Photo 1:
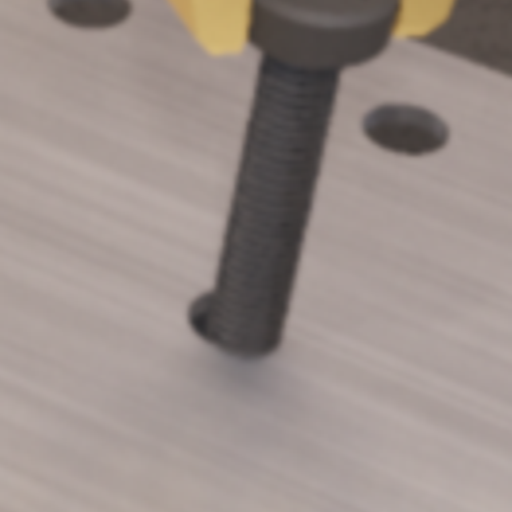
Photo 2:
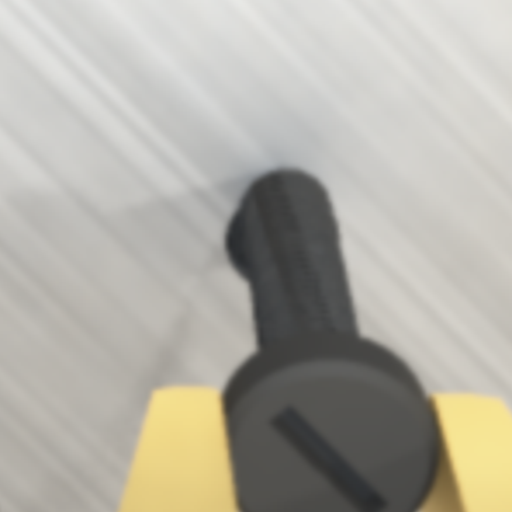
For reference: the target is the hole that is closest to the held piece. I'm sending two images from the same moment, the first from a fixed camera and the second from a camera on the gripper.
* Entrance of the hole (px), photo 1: (234, 318)
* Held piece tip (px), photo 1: (243, 335)
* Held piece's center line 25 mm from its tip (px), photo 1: (301, 64)
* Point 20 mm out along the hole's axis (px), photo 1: (267, 106)
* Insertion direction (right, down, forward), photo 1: [-0.05, 0.75, 0.66]
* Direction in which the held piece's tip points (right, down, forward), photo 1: [-0.09, 0.76, 0.65]
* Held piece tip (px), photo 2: (285, 209)
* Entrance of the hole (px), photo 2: (282, 240)
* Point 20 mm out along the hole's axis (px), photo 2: (322, 387)
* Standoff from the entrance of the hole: 0.3 mm
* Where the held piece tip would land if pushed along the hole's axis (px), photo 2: (285, 207)
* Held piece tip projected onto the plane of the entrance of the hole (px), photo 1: (243, 337)

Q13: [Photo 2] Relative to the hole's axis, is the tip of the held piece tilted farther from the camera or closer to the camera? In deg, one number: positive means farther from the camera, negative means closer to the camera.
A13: 1

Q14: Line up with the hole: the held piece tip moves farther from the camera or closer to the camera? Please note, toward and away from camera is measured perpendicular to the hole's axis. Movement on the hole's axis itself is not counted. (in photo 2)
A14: Farther

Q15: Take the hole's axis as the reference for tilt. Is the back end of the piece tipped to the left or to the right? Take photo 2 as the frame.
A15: left

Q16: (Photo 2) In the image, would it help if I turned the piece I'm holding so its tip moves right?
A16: No

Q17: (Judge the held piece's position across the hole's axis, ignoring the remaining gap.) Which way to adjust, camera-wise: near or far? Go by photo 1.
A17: Far.

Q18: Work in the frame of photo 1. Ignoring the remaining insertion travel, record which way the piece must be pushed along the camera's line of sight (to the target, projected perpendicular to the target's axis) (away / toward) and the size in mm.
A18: Away, 2.1 mm
